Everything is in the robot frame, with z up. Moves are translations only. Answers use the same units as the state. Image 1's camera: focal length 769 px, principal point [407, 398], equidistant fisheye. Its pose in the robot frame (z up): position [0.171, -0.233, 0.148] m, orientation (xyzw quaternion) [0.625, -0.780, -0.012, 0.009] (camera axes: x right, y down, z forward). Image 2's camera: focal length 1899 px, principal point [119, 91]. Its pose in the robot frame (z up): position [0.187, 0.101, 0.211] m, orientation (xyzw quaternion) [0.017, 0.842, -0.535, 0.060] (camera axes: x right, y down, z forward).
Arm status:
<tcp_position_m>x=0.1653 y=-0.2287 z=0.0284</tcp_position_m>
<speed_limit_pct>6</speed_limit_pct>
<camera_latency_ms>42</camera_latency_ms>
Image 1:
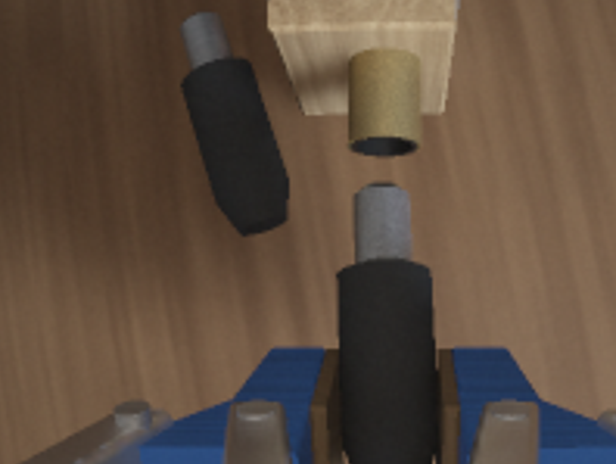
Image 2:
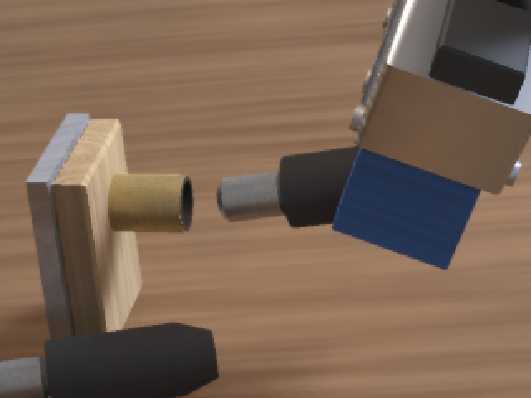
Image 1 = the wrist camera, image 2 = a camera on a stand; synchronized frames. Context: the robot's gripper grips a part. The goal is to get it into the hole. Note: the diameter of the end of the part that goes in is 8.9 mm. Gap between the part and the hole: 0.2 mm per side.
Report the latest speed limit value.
6%

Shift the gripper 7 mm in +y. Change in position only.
x=0.0000 y=0.0070 z=0.0000
